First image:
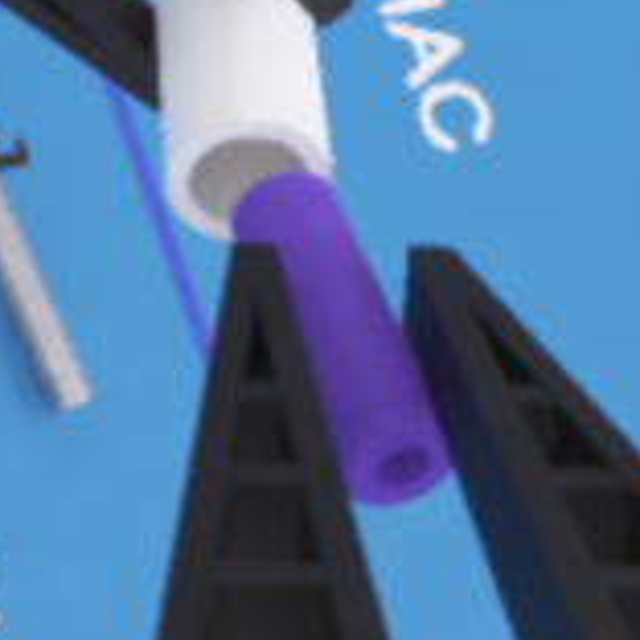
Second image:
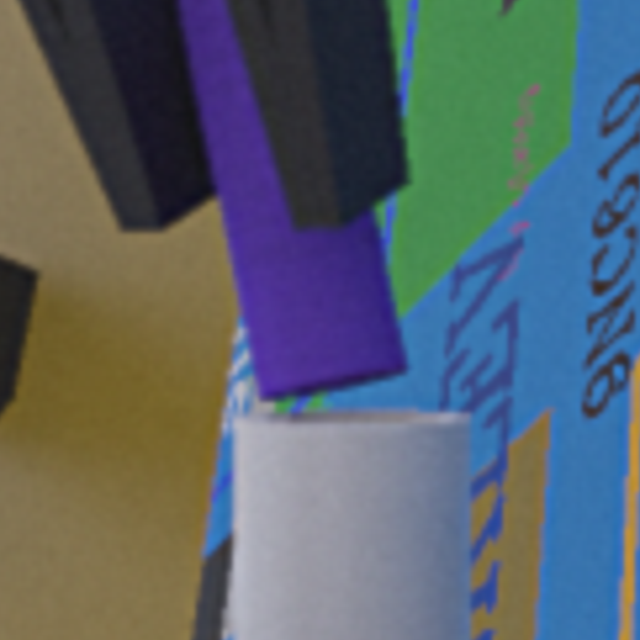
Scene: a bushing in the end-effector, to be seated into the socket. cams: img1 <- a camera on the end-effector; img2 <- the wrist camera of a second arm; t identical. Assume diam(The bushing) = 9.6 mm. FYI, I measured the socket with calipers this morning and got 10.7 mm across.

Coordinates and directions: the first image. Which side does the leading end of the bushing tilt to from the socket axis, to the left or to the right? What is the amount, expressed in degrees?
left, 14 deg

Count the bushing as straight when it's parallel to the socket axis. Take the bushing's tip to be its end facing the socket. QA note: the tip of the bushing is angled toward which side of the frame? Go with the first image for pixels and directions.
Left

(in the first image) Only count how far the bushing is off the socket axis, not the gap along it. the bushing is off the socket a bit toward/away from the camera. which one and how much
away, 2 mm

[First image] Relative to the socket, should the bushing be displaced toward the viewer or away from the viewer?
Toward the viewer
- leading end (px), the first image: (282, 211)
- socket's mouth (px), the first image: (248, 181)
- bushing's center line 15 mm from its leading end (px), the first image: (339, 334)
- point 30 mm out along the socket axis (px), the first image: (273, 448)
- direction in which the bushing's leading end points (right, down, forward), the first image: [-0.25, -0.63, 0.74]
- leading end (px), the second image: (333, 385)
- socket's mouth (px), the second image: (352, 417)
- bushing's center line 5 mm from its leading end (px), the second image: (318, 308)
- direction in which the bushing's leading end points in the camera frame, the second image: [0.18, 0.98, -0.10]
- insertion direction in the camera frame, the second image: [0.01, 1.00, 0.07]
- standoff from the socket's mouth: 2 mm
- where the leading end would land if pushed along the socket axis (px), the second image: (333, 414)
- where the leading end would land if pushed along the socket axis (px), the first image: (280, 197)

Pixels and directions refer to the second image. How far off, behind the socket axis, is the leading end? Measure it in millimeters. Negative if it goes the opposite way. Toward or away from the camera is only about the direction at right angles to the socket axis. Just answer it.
3
